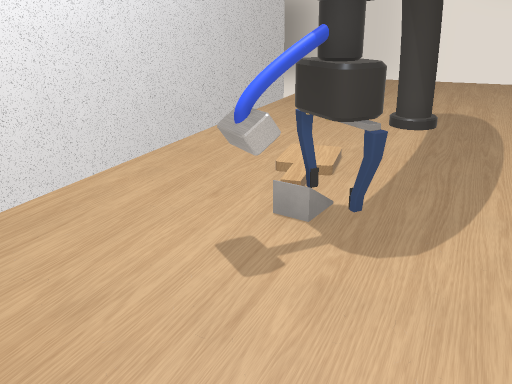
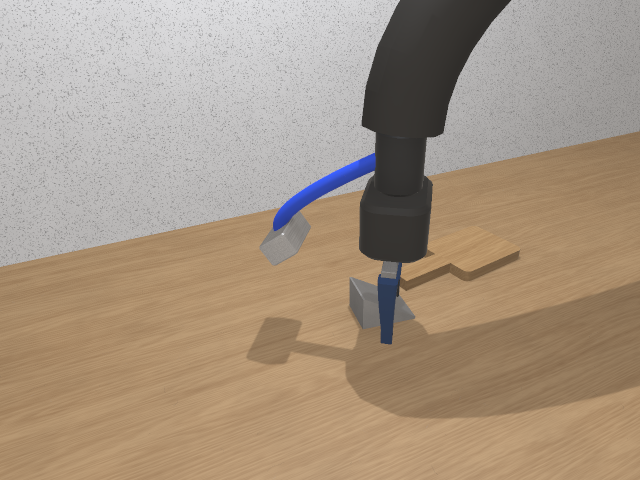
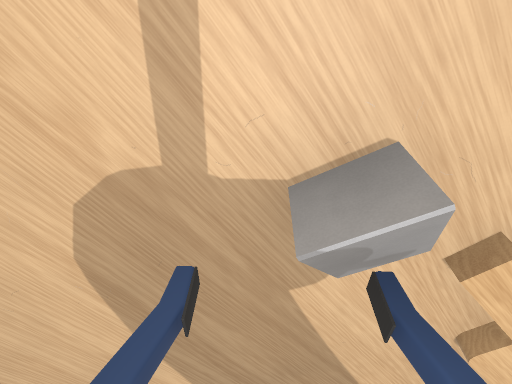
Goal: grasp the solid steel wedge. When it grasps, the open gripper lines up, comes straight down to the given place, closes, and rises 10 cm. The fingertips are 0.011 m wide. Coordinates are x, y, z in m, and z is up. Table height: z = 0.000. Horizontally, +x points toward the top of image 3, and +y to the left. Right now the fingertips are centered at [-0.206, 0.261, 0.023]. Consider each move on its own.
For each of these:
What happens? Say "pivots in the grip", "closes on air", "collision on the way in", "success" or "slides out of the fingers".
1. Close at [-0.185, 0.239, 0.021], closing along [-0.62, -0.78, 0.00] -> slides out of the fingers
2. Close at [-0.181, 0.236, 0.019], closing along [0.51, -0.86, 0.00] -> success
